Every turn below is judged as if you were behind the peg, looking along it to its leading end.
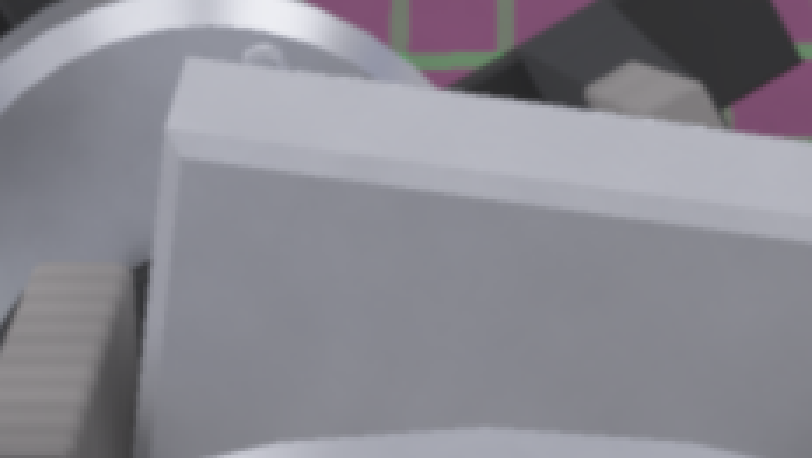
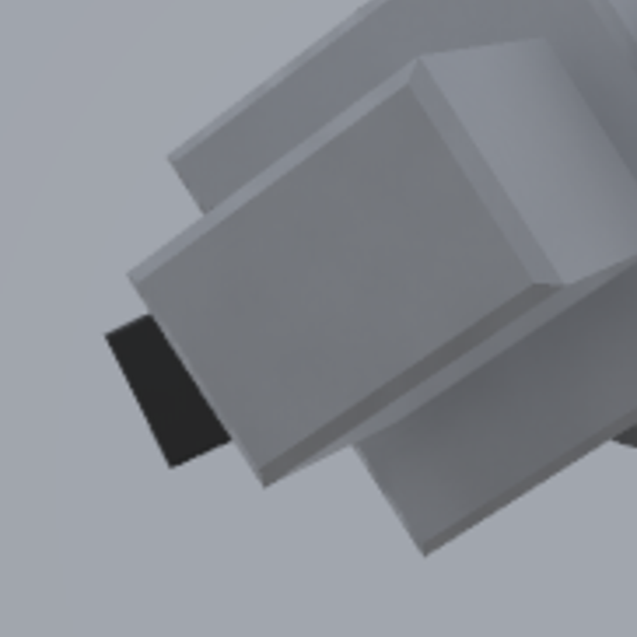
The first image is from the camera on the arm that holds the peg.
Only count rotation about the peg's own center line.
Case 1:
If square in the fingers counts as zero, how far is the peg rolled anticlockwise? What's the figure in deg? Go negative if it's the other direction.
-9
